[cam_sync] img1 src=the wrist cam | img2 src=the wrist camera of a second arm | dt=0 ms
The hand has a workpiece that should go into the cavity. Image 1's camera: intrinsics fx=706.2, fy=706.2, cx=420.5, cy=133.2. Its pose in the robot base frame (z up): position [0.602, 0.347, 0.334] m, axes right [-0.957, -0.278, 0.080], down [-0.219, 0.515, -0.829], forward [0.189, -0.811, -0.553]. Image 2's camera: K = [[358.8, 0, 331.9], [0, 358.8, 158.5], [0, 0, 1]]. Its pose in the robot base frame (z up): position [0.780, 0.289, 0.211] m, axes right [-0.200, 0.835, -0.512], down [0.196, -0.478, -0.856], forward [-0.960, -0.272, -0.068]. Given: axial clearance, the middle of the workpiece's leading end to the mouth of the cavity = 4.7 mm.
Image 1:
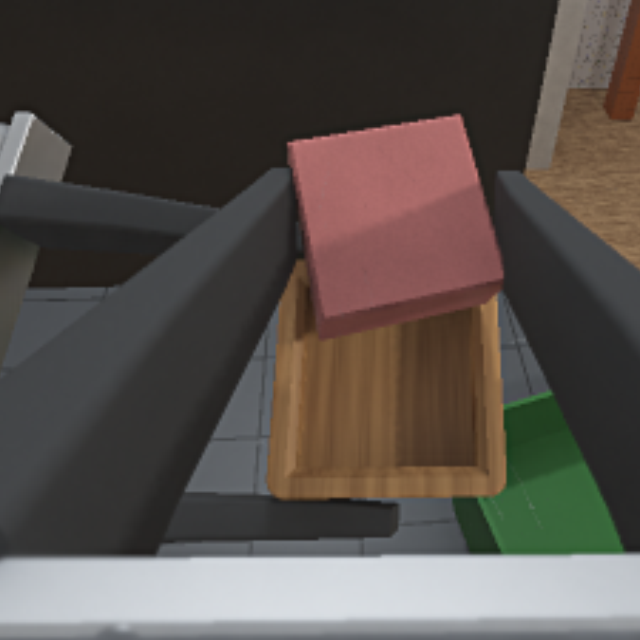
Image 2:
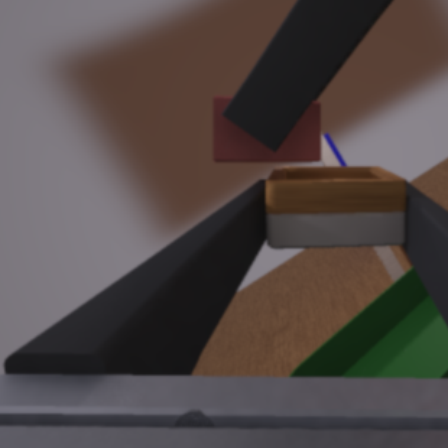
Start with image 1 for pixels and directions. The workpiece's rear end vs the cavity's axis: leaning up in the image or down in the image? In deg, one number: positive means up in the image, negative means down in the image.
0
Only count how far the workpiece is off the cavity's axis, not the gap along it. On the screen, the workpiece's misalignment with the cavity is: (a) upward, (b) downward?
(a) upward
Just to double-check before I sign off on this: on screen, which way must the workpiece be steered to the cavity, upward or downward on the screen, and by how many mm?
Downward, 30.0 mm
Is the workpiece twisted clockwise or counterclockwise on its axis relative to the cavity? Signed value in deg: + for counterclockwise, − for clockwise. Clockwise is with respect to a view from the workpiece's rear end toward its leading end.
13
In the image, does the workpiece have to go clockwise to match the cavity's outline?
Yes.
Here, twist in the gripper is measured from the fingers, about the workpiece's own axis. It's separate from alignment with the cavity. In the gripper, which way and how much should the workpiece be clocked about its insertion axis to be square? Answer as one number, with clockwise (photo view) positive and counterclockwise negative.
14°
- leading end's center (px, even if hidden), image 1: x=386, y=241
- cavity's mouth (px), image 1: x=388, y=370
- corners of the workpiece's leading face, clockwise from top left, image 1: x=294, y=182, x=441, y=157, x=480, y=301, x=322, y=337
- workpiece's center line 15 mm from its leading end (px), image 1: x=392, y=222
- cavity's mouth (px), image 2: x=331, y=172
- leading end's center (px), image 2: x=262, y=162
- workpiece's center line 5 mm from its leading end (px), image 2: x=262, y=150
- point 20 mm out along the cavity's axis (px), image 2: x=331, y=126
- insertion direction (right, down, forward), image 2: [0.00, 1.00, 0.08]
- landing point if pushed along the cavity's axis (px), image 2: x=262, y=173
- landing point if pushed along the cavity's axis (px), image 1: x=386, y=246
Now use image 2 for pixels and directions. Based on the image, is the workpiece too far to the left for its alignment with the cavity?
Yes
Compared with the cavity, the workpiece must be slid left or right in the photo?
Right
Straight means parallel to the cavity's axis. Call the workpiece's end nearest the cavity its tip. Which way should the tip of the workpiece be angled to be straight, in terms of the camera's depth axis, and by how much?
Away from the camera, 6°
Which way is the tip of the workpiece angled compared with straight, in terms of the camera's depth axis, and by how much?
Toward the camera, 6°
